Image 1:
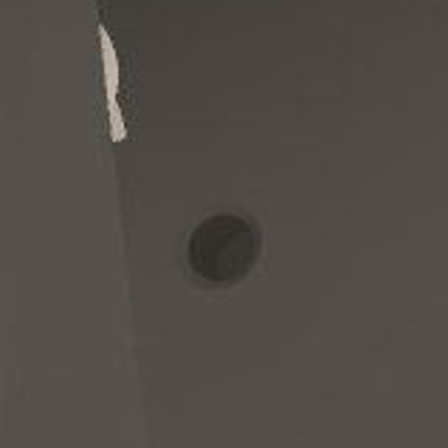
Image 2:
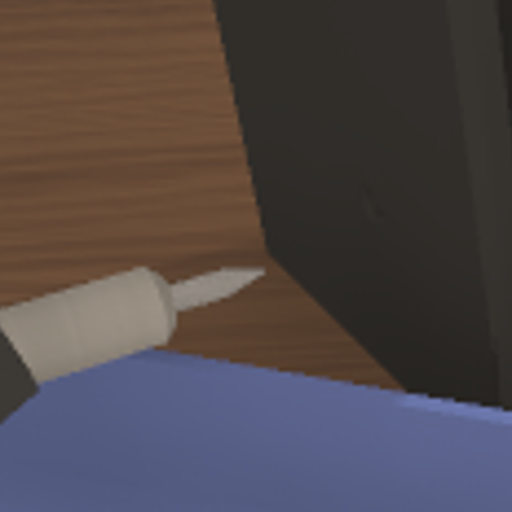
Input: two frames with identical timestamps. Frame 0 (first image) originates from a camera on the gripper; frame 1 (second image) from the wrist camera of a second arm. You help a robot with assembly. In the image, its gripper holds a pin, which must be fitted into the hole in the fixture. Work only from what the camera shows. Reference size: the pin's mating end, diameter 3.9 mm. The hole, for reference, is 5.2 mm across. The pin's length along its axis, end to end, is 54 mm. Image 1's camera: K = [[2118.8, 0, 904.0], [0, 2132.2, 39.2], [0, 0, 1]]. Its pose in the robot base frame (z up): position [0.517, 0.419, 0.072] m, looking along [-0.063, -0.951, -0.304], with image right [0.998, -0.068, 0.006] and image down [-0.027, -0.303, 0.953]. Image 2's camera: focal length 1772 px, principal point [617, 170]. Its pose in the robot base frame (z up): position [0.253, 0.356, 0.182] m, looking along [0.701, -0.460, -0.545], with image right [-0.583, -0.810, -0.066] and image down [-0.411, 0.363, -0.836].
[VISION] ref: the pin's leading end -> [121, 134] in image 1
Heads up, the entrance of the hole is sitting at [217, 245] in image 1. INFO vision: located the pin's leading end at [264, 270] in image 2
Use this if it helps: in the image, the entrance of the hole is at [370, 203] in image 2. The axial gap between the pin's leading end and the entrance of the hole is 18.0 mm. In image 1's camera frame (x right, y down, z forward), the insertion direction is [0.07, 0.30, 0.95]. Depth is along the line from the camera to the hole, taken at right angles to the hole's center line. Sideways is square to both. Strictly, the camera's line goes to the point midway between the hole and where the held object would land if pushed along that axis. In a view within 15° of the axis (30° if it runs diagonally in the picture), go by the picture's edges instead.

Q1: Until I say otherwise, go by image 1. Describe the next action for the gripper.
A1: Swing the pin's back end 6 degrees further from the camera, pivoting on its leading end. Move the pin 3.2 mm toward the bottom of the picture and 1.9 mm nearer to the camera. Then push it straight in.

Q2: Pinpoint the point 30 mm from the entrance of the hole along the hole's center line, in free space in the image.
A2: [34, 141]

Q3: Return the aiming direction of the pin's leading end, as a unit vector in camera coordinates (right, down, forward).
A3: [0.00, 0.23, 0.97]

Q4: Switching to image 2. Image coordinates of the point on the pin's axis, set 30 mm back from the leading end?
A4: [58, 334]

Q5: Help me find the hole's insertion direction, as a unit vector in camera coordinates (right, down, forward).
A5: [0.81, -0.36, 0.46]

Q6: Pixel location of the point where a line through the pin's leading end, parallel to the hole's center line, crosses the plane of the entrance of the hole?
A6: [373, 223]

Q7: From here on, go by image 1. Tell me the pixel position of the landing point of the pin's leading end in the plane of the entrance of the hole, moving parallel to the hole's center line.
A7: [221, 197]

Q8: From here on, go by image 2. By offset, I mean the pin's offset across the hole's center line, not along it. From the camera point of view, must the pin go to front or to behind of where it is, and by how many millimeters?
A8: To front, 2.1 mm

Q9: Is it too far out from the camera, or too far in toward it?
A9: Too far out from the camera, 2.1 mm.
